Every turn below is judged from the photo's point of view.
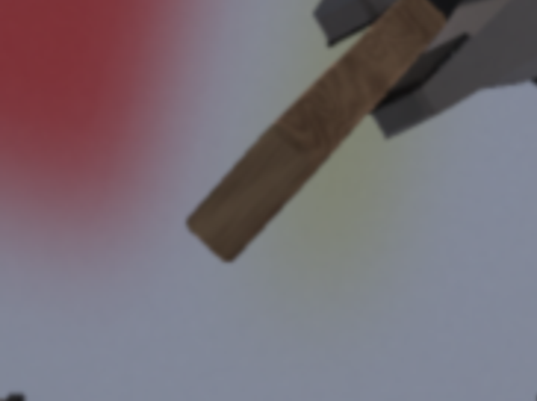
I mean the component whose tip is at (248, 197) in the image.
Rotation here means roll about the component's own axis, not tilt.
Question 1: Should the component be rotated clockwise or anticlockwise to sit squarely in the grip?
clockwise

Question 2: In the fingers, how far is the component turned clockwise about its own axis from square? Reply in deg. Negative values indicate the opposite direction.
-18
